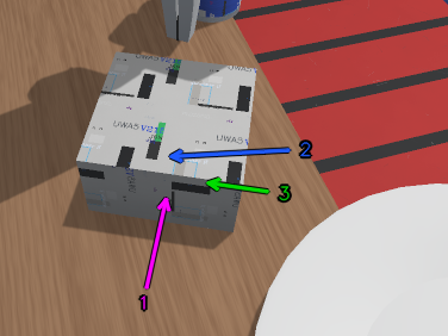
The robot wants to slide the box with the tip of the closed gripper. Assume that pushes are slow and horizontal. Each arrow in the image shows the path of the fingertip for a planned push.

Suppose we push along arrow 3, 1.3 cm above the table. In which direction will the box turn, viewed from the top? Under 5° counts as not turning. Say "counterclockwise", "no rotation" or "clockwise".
clockwise
